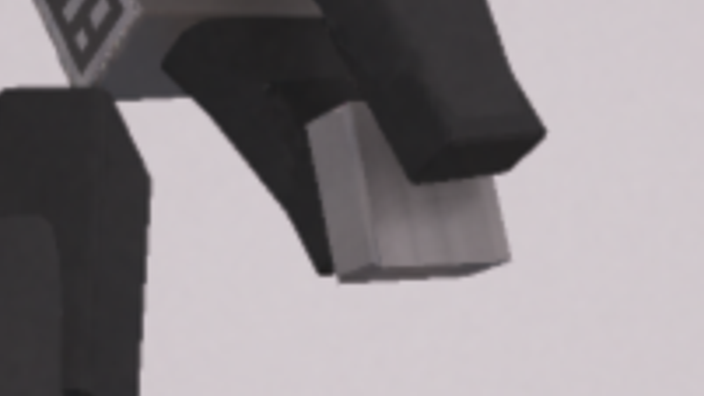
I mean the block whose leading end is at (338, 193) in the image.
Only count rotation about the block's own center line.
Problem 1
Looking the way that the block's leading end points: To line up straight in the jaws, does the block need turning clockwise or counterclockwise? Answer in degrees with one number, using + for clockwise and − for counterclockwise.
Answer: 17

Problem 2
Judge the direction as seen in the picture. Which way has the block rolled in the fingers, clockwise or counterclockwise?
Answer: Clockwise
